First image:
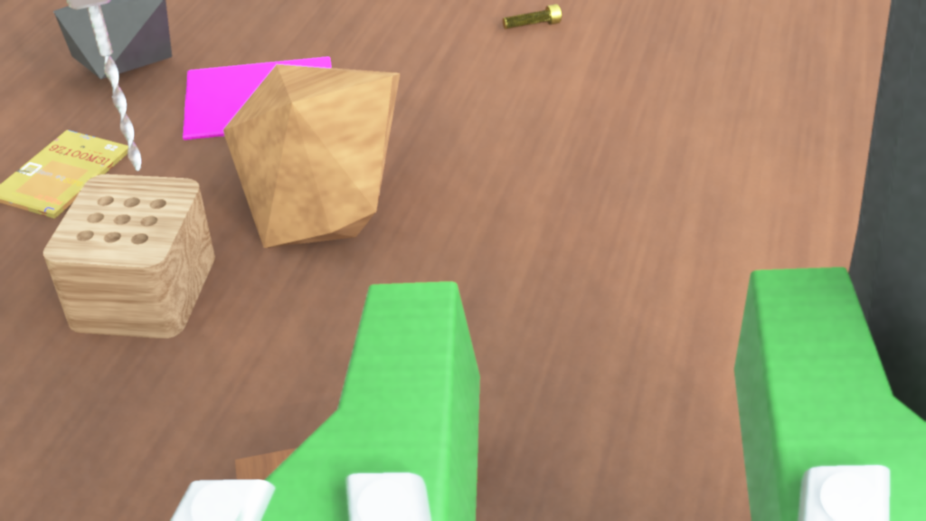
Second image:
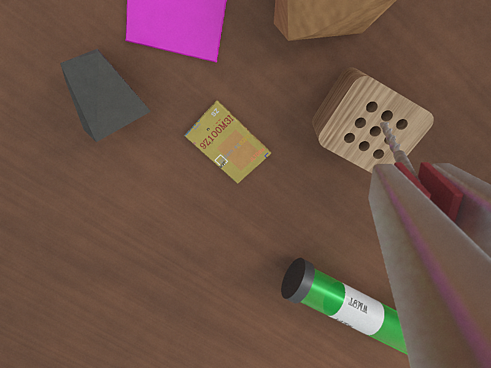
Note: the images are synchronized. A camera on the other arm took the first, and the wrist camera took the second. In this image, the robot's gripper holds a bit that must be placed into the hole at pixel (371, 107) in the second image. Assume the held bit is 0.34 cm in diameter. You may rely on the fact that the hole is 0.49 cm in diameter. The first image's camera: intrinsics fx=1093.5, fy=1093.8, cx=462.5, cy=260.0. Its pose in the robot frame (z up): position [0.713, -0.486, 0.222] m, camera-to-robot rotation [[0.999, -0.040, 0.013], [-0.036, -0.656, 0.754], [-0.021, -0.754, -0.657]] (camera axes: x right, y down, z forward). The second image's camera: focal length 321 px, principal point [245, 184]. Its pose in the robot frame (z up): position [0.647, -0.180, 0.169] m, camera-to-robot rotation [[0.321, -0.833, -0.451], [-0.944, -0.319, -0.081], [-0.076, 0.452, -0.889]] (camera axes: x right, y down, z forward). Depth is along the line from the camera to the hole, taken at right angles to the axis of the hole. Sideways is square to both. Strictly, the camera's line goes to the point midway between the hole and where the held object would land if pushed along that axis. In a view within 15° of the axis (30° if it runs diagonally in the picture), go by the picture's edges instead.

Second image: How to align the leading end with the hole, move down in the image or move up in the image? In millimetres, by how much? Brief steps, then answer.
Leading end at [384, 123], hole at [371, 107]
Gap along the axis ≈ 14.7 mm
Pushed straight in, it lands at [373, 114]
Its miss has a component of 7.0 px down in the image
Scale that way ≈ 2.34 px/mm
Offset = 7.0 / 2.34 = 3.0 mm
So: 3.0 mm up
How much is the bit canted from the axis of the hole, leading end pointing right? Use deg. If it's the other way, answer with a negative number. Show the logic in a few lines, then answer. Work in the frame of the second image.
Leading end at [384, 123]
30 mm back along its center line: [397, 150]
If it were straight, that would be at [414, 151]
The difference has a component of 16.3 px left
At about 3.31 px/mm, that's 16.3 / 3.31 = 4.9 mm
Its rear end leans asin(4.9 / 30) = 9° that way, so its leading end points right
So: 9
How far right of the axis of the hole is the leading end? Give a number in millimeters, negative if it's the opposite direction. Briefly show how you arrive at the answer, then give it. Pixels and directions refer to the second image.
Leading end at [384, 123], hole at [371, 107]
Gap along the axis ≈ 14.7 mm
Pushed straight in, it lands at [373, 114]
Its miss has a component of 3.3 px right
Scale that way ≈ 2.37 px/mm
Offset = 3.3 / 2.37 = 1.4 mm
So: 1.4
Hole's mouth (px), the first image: [158, 203]
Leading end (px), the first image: [137, 167]
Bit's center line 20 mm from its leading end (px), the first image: [119, 102]
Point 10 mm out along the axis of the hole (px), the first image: [150, 176]
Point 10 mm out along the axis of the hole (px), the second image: [378, 113]
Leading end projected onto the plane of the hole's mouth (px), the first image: [148, 209]
